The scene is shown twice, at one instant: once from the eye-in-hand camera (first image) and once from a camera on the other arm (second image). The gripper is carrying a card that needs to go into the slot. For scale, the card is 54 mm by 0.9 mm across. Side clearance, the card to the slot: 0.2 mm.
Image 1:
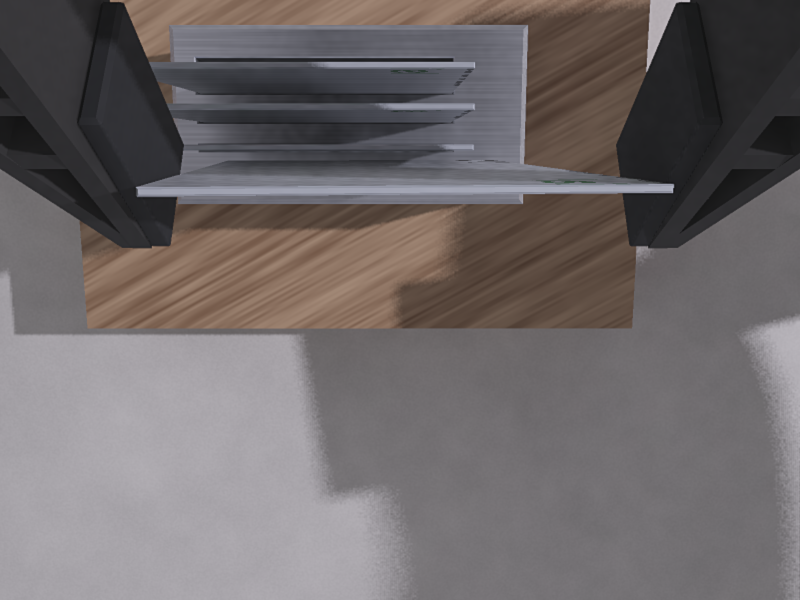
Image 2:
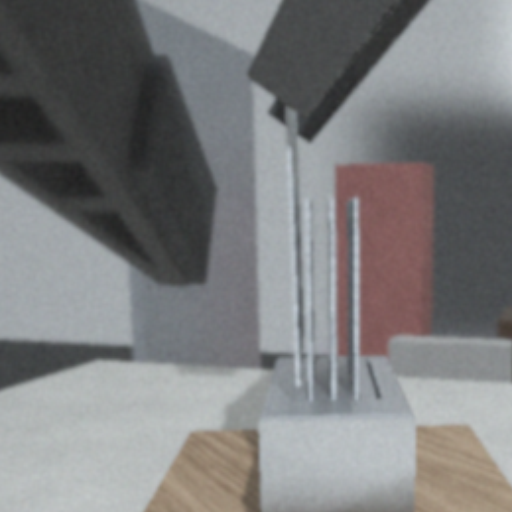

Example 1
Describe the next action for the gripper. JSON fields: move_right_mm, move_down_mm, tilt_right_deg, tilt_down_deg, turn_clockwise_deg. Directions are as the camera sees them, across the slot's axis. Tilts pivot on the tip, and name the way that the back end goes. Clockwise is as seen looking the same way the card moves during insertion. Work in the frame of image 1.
{"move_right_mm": -8.1, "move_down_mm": -20.9, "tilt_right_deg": -6, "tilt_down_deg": -1, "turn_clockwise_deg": 0}
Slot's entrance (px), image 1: (324, 61)
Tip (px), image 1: (362, 162)
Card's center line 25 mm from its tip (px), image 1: (370, 167)
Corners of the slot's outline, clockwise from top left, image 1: (200, 57), (448, 57), (448, 64), (200, 64)
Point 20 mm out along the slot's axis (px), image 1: (314, 49)
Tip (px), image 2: (300, 355)
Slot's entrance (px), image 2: (372, 376)
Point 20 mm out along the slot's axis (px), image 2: (372, 309)
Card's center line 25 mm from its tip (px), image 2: (297, 267)
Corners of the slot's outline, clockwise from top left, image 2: (365, 359), (369, 359), (381, 397), (377, 398)
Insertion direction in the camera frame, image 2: [0.00, 0.99, 0.16]
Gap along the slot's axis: 8.3 mm
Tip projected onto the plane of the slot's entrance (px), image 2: (301, 383)
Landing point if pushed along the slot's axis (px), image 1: (364, 161)

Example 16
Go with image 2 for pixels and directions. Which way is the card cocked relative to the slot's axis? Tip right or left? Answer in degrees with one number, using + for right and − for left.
1

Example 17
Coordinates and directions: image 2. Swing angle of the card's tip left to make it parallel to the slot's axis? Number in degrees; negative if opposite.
1
